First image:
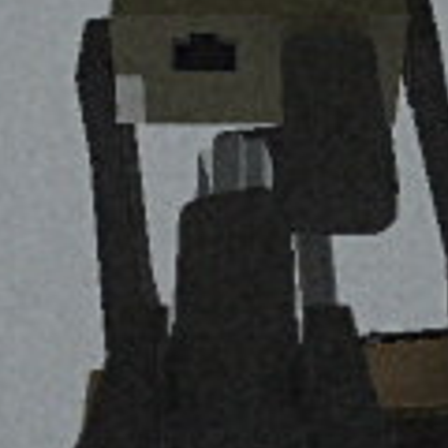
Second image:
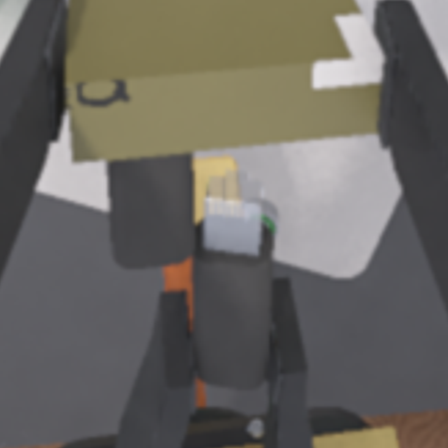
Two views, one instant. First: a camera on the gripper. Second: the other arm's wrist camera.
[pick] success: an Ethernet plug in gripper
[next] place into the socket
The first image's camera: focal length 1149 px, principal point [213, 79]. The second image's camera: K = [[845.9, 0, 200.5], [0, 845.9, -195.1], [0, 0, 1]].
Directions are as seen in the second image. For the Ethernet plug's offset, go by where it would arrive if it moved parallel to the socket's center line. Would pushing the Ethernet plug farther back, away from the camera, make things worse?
No

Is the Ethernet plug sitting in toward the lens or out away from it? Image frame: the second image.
in

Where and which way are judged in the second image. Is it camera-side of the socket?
Yes.

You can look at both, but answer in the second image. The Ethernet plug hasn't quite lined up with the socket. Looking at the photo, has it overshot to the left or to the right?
It has overshot to the left.

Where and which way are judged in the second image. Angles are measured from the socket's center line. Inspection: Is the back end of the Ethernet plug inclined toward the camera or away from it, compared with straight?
The back end is inclined 2° away from the camera.

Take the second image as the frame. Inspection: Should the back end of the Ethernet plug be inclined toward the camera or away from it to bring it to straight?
The back end should be inclined 2° toward the camera.
